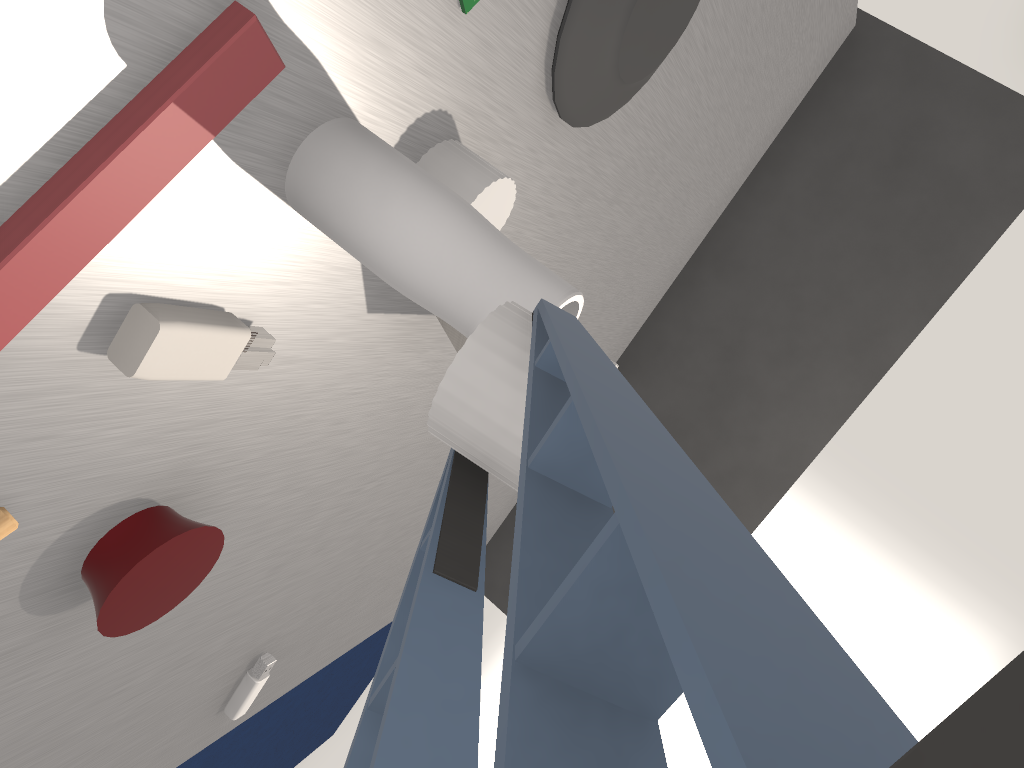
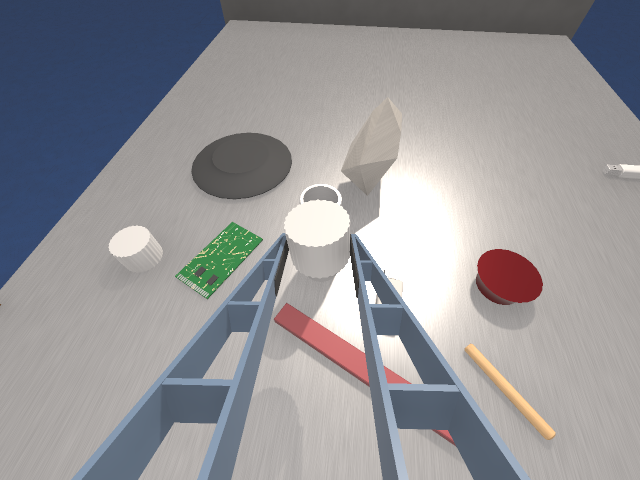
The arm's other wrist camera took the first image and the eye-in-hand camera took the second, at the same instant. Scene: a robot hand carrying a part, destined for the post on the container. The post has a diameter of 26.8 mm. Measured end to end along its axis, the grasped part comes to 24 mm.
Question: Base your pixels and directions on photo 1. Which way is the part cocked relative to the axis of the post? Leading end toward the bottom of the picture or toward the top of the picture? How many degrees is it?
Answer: 6 deg down

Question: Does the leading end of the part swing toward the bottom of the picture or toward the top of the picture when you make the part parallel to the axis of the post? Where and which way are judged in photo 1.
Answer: Up

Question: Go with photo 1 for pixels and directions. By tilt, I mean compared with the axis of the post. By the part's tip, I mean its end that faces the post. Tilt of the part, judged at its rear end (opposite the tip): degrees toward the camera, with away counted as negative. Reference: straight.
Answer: -4°

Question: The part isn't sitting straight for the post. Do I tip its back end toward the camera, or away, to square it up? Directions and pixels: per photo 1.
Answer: Toward

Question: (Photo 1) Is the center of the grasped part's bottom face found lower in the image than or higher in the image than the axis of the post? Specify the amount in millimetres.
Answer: 16 mm lower

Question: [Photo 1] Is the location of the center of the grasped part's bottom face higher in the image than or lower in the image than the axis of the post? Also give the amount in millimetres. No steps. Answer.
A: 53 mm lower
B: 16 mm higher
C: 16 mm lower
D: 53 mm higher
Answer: C

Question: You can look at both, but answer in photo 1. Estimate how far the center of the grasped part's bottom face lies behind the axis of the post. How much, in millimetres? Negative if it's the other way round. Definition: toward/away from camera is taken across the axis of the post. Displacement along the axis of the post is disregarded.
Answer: -39
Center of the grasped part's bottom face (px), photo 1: (474, 368)
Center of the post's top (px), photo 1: (551, 337)
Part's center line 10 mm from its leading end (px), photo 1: (515, 394)
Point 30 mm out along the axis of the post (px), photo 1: (647, 409)
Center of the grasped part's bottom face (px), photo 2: (320, 253)
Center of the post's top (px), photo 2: (320, 198)
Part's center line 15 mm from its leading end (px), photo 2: (318, 234)
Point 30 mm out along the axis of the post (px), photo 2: (320, 159)
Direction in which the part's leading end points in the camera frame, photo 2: [0.08, 0.66, 0.75]
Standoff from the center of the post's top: 2 mm
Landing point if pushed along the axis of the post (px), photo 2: (320, 255)
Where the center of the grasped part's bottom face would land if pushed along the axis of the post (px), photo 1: (466, 362)
